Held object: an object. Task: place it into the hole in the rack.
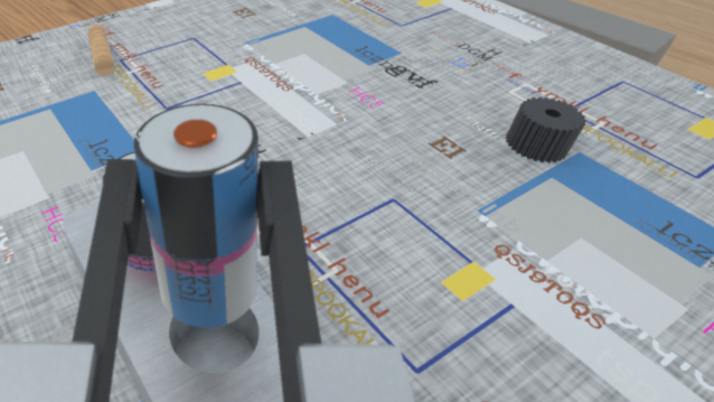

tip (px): (208,287)
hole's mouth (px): (214,330)
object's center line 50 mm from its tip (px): (195,135)
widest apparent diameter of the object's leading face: 96 px
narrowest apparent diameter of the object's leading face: 76 px
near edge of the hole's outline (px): (215,373)
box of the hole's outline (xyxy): [169, 292, 259, 372]
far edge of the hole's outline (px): (213,292)
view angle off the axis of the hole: 31°
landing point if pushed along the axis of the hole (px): (209,330)
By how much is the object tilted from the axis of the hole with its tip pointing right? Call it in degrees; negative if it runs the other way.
2
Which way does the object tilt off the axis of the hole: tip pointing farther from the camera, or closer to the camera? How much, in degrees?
closer, 3°
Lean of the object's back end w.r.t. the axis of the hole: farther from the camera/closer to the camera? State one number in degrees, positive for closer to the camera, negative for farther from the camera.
-3
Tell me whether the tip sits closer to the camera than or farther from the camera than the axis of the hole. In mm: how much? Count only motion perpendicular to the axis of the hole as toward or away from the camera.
0.0 mm
